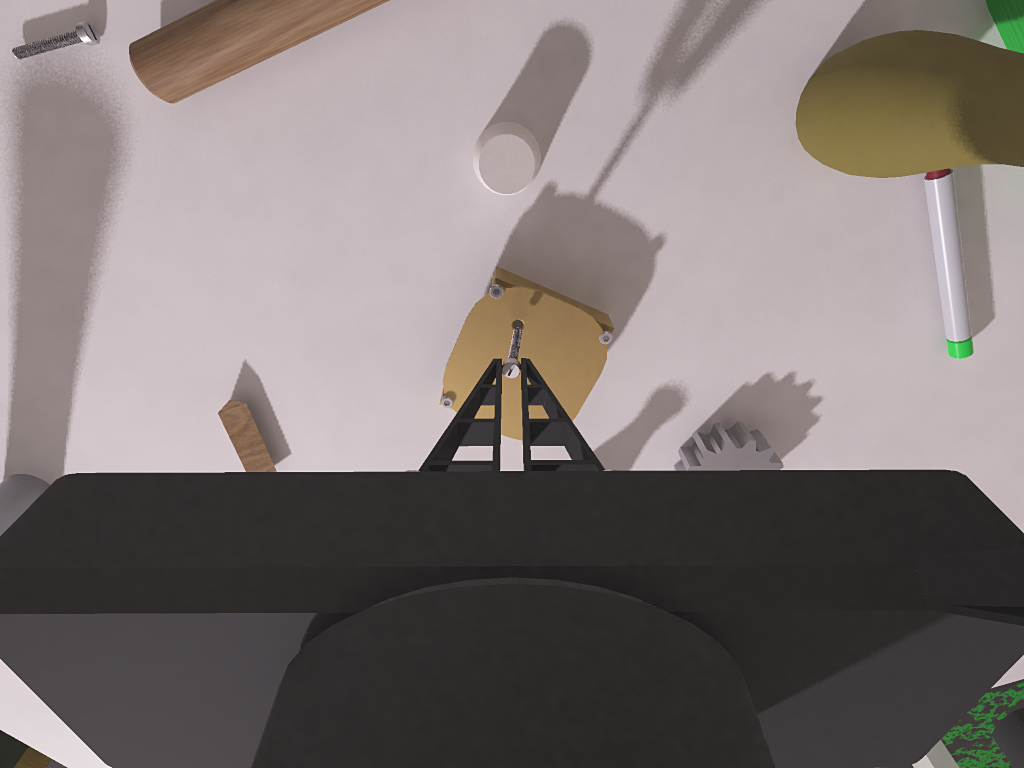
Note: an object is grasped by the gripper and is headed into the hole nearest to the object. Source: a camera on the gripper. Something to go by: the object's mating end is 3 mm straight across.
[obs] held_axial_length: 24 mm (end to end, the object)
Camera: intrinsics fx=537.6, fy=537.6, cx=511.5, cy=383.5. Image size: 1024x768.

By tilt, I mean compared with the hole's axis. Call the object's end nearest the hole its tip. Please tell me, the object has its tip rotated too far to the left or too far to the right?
Too far to the right.
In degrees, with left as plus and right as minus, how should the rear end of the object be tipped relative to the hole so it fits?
-6°
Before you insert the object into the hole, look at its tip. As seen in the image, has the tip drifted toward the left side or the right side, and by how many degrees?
The right side, 6 degrees
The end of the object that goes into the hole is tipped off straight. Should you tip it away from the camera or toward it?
away
